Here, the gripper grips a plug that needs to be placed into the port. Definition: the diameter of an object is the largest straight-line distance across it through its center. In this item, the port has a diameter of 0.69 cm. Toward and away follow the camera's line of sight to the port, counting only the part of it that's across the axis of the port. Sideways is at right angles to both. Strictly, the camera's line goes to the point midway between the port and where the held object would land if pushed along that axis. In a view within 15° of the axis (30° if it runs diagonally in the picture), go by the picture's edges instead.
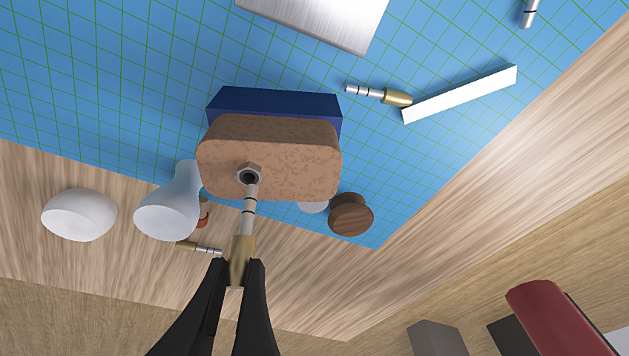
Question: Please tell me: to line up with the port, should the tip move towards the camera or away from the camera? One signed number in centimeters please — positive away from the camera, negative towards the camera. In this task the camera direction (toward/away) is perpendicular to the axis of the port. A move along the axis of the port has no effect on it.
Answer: -0.31

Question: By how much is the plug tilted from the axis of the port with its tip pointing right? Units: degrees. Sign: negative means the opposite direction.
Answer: -4

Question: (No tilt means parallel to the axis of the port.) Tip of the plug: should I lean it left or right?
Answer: Right.

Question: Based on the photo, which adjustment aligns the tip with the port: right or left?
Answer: Left

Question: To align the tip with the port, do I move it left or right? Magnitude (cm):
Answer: 0.30 cm left

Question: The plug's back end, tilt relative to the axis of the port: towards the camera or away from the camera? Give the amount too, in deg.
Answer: 18° away

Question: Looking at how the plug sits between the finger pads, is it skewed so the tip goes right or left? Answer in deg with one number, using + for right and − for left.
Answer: -1
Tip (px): [252, 185]
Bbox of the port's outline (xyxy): [242, 172, 255, 182]
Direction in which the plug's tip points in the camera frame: [0.00, -0.83, 0.55]
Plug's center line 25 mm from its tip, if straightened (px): [244, 220]
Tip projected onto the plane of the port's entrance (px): [253, 183]
